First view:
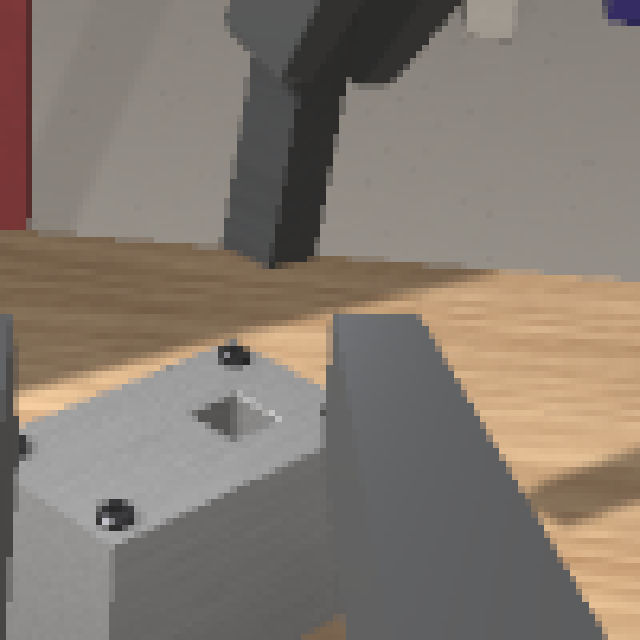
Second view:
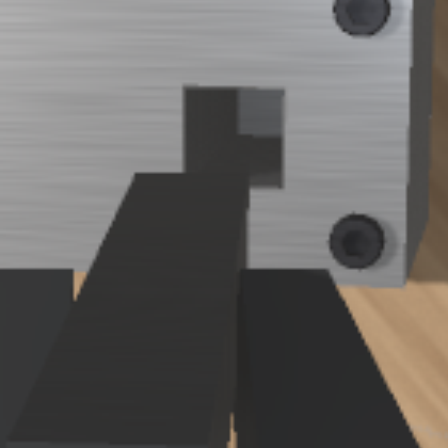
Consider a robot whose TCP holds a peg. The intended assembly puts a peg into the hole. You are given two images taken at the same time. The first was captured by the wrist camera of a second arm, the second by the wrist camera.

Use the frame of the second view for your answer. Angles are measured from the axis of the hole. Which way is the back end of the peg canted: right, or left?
It's canted right.
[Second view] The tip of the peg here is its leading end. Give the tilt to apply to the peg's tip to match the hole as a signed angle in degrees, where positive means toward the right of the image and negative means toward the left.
+8°
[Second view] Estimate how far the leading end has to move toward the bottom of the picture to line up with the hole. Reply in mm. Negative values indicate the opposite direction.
-4
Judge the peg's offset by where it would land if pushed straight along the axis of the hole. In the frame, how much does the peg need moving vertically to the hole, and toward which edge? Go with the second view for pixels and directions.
4 mm, toward the top edge
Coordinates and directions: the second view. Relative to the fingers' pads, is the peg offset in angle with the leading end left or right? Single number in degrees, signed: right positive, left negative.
6
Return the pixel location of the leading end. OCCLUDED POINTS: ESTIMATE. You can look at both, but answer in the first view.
(268, 252)
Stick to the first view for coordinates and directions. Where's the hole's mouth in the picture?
(234, 416)
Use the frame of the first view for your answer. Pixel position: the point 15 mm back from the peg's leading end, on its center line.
(282, 167)
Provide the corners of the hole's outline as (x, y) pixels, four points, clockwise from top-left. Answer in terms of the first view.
(188, 413), (235, 393), (281, 419), (234, 440)
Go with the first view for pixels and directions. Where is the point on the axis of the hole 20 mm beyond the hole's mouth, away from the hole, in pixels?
(241, 315)
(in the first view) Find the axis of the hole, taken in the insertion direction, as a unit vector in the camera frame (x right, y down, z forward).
[-0.03, 0.90, 0.43]
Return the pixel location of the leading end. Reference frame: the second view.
(192, 228)
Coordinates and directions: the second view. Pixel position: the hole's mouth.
(233, 138)
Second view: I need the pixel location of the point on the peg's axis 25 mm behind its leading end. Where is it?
(175, 288)
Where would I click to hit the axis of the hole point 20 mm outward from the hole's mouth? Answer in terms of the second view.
(202, 168)
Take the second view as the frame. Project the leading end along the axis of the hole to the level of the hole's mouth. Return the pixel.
(245, 170)
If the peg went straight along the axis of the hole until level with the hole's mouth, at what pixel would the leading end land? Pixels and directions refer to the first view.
(255, 422)
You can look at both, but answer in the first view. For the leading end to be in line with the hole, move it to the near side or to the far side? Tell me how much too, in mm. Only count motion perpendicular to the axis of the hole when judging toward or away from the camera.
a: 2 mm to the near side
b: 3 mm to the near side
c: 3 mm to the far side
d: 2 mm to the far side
d
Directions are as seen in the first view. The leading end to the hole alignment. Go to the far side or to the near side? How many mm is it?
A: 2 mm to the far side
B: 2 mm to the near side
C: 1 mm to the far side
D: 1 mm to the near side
A
